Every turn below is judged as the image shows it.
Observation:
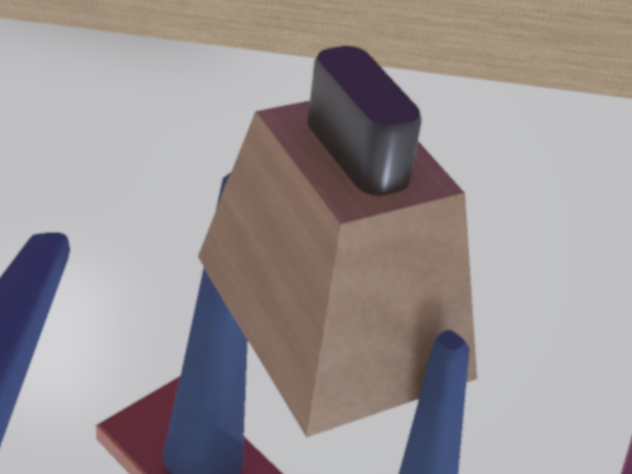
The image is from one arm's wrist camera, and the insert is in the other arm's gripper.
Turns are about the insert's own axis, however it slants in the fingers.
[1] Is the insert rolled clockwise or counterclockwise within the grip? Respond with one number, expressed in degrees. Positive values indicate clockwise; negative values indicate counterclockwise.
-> 16
